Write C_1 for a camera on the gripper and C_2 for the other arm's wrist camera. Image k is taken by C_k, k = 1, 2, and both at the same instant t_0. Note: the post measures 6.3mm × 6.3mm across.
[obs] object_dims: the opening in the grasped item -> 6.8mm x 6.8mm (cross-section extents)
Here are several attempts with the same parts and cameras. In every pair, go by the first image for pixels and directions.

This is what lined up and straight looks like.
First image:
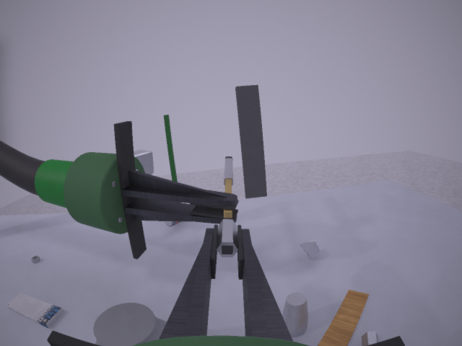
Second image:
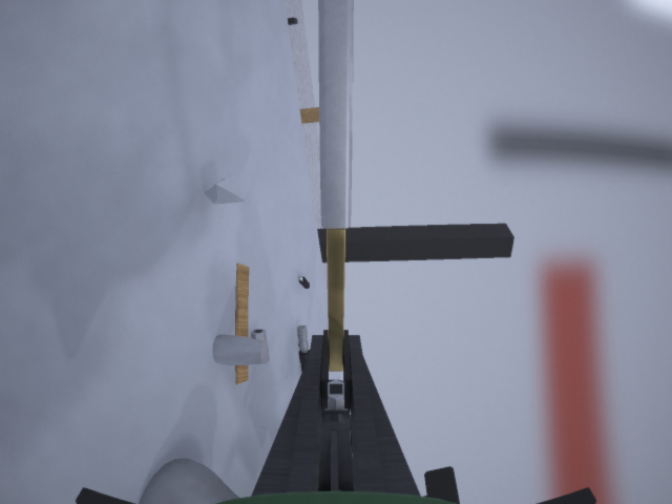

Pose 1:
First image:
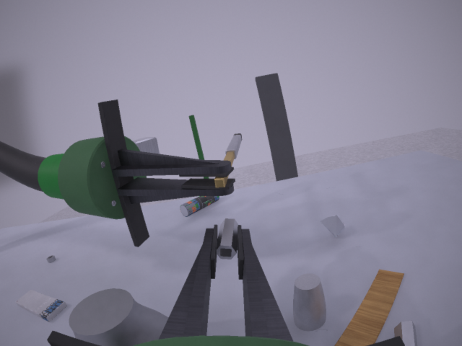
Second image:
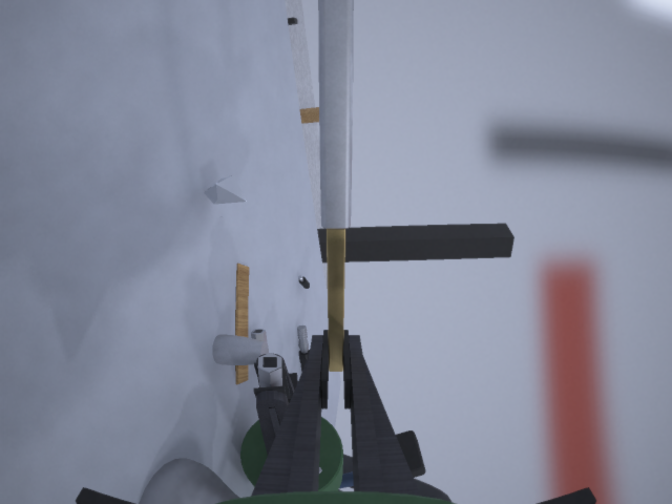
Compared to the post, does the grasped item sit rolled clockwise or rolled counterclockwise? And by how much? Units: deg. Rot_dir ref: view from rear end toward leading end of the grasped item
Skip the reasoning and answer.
clockwise, 8 deg
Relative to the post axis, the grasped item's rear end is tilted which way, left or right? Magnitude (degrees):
right, 2 deg
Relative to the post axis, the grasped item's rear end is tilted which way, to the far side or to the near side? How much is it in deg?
far side, 5 deg
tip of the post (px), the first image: [219, 183]
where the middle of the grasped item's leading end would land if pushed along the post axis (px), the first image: [230, 224]

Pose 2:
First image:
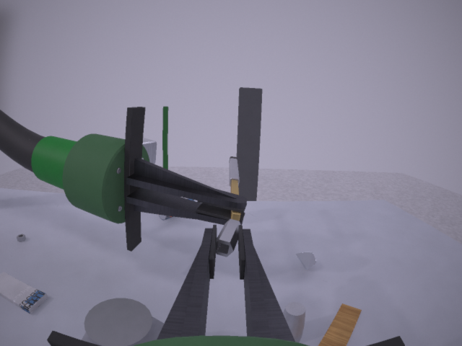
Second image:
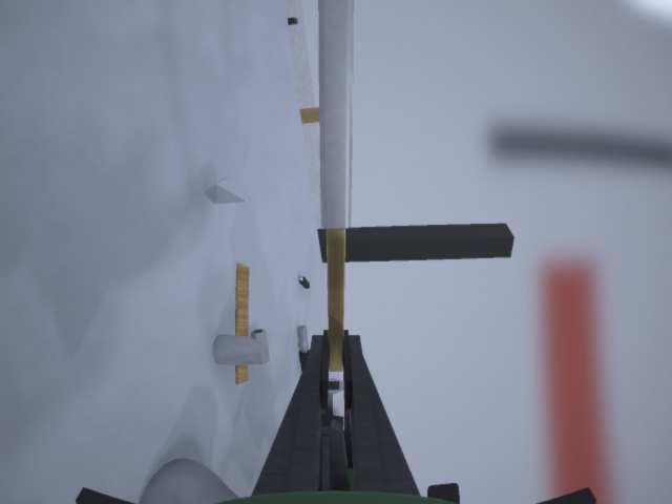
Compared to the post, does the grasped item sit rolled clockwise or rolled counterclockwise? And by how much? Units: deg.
clockwise, 1 deg
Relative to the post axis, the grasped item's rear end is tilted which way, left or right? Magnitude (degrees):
left, 13 deg
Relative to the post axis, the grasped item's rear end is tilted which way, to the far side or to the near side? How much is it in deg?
near side, 3 deg
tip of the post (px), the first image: [235, 217]
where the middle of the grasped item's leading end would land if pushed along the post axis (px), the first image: [233, 218]

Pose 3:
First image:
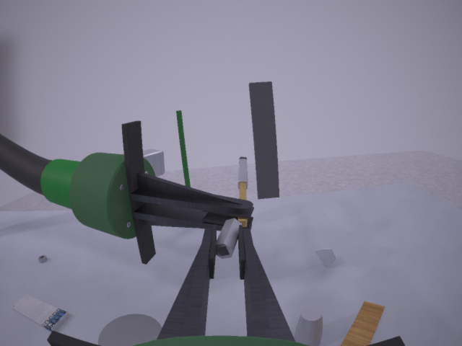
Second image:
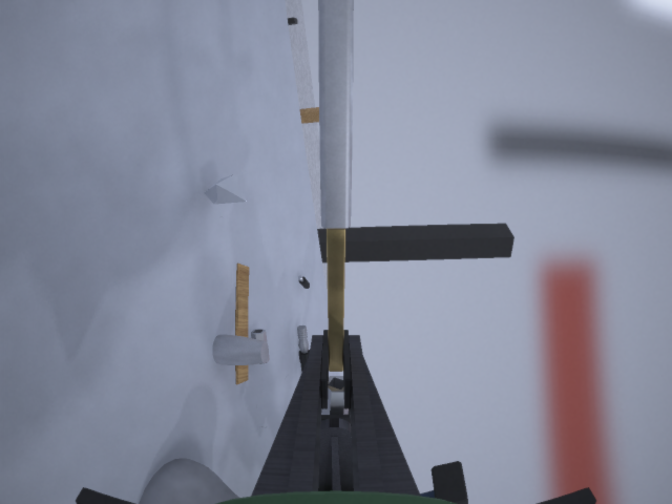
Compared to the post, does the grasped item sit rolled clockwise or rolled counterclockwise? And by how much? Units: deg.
counterclockwise, 25 deg
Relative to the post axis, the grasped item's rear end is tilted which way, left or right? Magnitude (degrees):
left, 11 deg
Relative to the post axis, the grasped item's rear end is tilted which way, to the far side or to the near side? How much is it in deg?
far side, 4 deg
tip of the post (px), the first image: [242, 223]
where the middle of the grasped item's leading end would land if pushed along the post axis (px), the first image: [233, 222]

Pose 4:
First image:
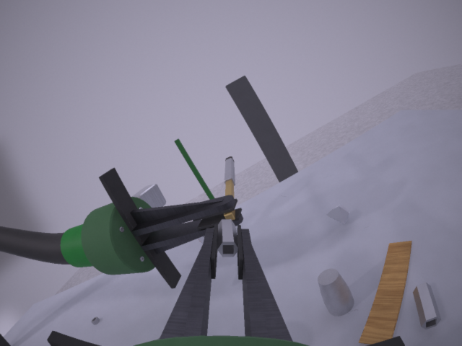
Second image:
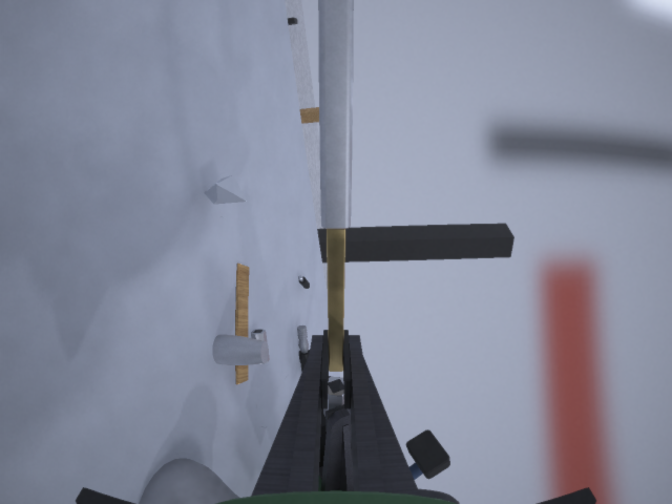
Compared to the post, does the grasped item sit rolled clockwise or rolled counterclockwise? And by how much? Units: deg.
clockwise, 25 deg
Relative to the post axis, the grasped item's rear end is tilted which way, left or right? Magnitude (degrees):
right, 3 deg
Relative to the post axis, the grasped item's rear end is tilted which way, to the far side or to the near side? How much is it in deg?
near side, 1 deg
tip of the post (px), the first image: [229, 217]
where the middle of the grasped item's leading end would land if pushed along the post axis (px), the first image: [226, 218]
